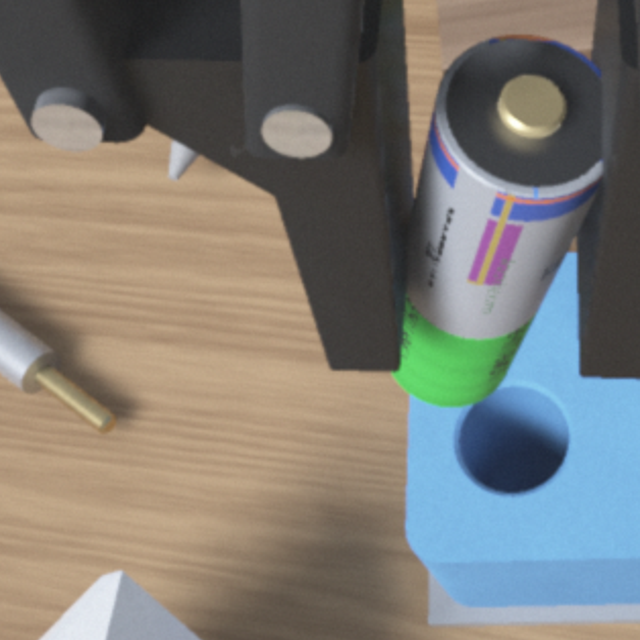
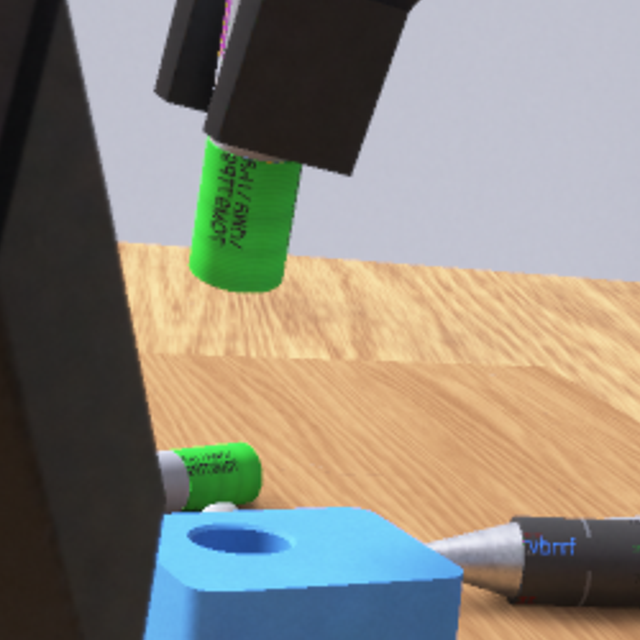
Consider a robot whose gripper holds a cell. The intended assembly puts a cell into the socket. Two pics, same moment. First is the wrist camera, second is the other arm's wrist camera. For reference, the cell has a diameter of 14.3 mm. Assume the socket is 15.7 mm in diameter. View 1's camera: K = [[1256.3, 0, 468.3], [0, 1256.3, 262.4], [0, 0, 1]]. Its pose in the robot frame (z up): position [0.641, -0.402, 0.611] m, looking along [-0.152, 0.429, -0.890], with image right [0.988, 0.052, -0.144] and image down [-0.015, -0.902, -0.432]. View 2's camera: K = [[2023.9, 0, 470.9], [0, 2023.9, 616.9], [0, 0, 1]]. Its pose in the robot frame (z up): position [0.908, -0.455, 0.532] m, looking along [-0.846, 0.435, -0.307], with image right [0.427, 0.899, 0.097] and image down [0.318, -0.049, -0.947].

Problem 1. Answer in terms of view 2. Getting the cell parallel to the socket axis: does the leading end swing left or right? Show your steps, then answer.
Leading end at (235, 274)
10 mm back along its center line: (245, 212)
If it were straight, that would be at (239, 207)
The difference has a component of 6.1 px right
At about 6.77 px/mm, that's 6.1 / 6.77 = 0.9 mm
Its tail end leans asin(0.9 / 10) = 5° that way, so its leading end points left
Answer: Right
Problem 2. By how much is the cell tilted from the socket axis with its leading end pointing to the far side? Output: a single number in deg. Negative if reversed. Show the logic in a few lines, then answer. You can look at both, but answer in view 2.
If it were straight, the cell would be seen about 81° from end-on
It's seen about 66° from end-on
Its tail end leans 81 - 66 = 15° to the near side, so its leading end points to the far side
Answer: +15
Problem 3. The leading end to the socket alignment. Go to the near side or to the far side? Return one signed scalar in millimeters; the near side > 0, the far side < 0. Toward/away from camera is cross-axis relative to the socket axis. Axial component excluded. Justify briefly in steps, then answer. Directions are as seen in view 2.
View 2: leading end at (235, 274), socket at (241, 538)
View 1: leading end at (448, 347), socket at (513, 437)
Let g be the gap along the axis, d the offset away from view 2's camera, and s the offset to the right in view 2
s ≈ -3.5 mm
In view 2 it looks 39.7 mm out along the axis: 0.96 g + 0.28 d = 39.7
In view 1 it looks -3.4 mm across the axis (right is positive): -0.75 d + 0.66 s = -3.4
Solving: g = 40.9 mm, d = 1.5 mm
Answer: +1.5
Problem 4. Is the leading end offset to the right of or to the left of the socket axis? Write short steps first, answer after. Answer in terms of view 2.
Leading end at (235, 274), socket at (241, 538)
Gap along the axis ≈ 41.0 mm
Pushed straight in, it lands at (219, 534)
Its miss has a component of 22.6 px left
Scale that way ≈ 6.42 px/mm
Offset = 22.6 / 6.42 = 3.5 mm
Answer: Left
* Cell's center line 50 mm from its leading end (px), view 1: (530, 110)
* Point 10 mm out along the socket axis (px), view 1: (504, 414)
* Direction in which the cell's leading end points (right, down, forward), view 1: [-0.14, 0.41, 0.90]
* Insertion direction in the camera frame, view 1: [0.14, 0.43, 0.89]
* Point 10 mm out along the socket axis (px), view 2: (245, 476)
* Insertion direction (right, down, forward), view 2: [-0.10, 0.95, 0.31]
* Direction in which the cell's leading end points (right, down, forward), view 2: [-0.21, 0.82, 0.53]
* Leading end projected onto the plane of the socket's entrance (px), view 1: (494, 456)
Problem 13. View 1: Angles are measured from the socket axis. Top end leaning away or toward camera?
toward
